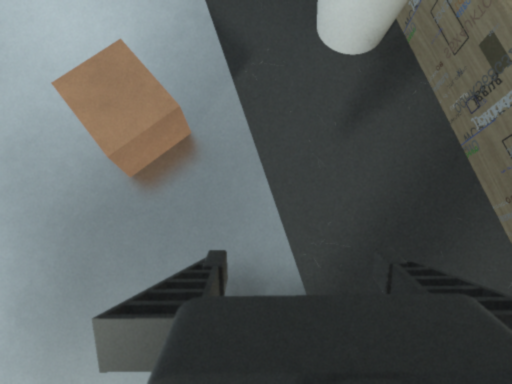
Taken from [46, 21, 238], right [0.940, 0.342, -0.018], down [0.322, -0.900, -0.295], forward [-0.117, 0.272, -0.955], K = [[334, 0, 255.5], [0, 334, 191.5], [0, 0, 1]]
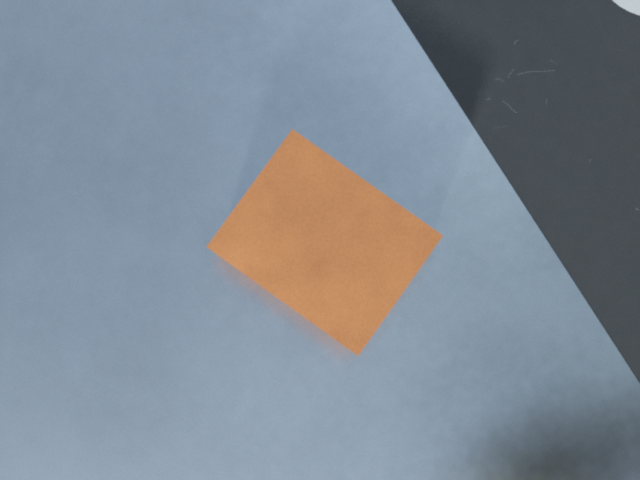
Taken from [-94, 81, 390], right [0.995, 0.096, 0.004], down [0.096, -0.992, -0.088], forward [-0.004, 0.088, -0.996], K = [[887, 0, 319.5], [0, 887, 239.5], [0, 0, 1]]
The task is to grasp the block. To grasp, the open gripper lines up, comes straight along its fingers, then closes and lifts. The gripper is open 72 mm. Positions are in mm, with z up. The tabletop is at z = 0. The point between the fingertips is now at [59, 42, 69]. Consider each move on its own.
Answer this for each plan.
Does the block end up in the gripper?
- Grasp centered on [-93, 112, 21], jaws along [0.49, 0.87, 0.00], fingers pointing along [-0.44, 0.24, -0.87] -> Yes
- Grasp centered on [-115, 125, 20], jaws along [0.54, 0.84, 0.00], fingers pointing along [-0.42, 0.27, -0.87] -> Yes
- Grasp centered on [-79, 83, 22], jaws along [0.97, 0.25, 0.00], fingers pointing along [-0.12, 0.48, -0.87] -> No
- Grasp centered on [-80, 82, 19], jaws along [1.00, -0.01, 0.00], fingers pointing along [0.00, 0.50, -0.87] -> No
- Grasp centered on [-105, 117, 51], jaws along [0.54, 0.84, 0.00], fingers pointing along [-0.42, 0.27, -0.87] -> No
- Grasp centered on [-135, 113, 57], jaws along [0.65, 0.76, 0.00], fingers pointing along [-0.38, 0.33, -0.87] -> No
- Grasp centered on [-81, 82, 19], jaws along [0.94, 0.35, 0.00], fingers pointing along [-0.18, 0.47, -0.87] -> No
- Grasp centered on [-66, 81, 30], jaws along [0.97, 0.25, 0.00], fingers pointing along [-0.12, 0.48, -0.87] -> No
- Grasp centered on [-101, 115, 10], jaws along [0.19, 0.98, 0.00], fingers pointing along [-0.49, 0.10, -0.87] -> No
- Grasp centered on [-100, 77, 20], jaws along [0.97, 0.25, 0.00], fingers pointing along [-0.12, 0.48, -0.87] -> No
